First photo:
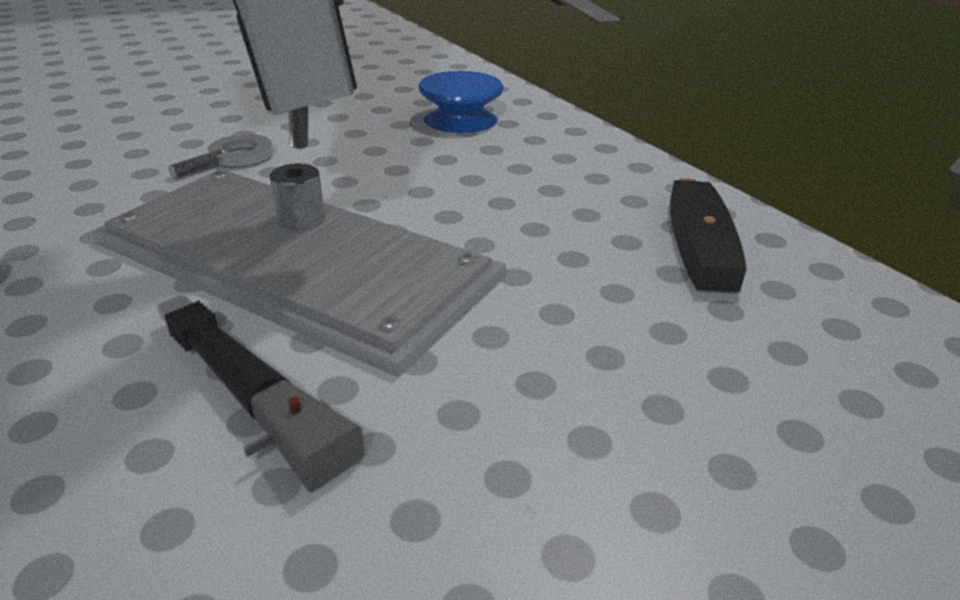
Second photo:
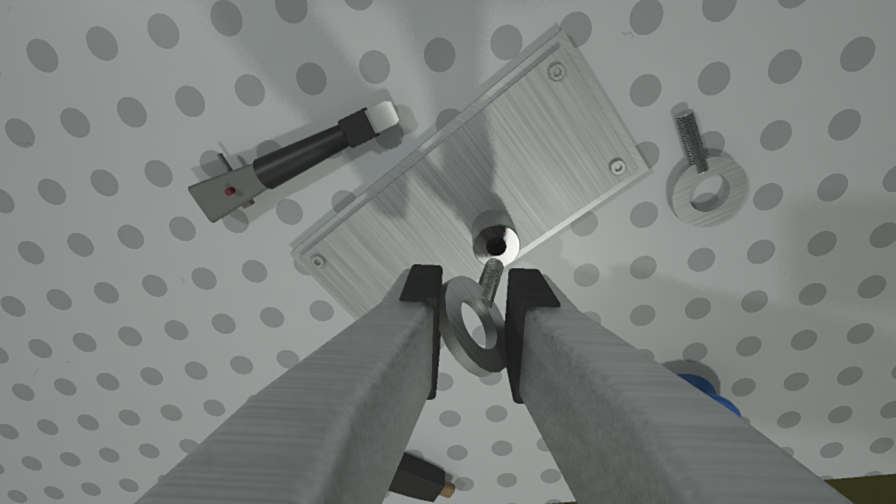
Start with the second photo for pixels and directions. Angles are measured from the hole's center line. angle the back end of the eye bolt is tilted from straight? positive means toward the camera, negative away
-2°

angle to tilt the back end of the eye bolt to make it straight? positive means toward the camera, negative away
+2°

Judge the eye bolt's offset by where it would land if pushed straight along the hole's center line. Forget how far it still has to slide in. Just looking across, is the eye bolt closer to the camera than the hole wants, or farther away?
farther away

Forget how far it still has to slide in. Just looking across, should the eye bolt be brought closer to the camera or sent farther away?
closer

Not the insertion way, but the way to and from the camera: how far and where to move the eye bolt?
2.2 mm closer to the camera

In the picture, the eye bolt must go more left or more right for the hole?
More right

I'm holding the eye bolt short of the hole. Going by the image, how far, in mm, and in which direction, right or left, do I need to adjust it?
1.7 mm, right

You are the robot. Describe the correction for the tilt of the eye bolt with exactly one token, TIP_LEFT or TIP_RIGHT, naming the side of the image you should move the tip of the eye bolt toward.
TIP_LEFT

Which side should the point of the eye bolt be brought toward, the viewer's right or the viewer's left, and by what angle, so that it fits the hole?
The viewer's left, 15°

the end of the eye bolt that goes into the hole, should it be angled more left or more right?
left
